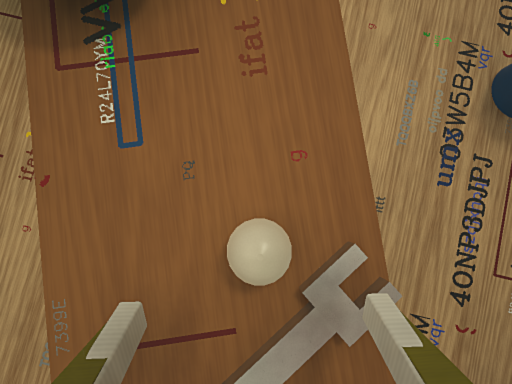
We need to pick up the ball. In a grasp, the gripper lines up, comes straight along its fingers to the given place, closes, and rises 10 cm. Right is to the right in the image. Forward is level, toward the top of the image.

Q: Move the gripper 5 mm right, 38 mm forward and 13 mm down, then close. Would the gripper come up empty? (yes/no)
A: yes

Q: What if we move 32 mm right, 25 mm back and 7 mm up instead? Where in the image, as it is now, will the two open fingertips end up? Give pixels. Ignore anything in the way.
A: (213, 382) and (447, 372)

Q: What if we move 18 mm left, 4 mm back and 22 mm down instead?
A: (129, 304) and (312, 297)

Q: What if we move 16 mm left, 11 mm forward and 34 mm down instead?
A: (144, 271) and (311, 265)
